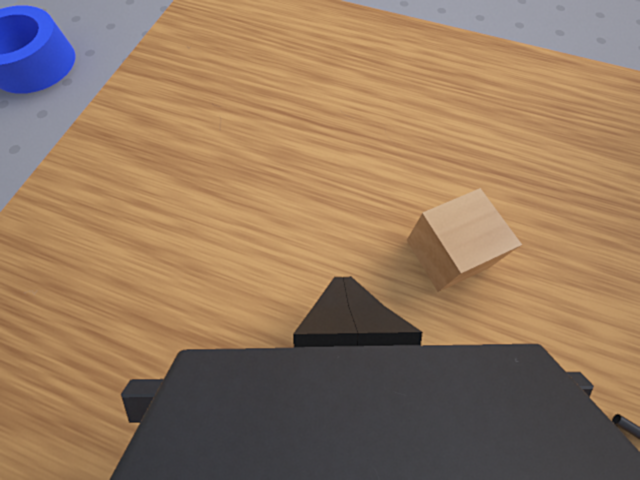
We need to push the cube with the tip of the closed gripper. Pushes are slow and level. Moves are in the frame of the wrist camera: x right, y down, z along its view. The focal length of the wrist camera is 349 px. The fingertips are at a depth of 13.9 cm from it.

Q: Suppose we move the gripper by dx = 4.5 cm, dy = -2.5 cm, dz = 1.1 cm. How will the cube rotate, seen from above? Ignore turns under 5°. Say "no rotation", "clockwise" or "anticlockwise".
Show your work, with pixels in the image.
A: The push goes from [342, 293] to [445, 231].
In the image, it goes mostly right.
The center of mass is at [458, 242].
The push's line passes above the center of mass.
Pushing right, above the center of mass, turns it clockwise.
Answer: clockwise

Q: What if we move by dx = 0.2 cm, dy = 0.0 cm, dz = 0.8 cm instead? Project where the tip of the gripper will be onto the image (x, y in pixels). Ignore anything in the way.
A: [347, 291]
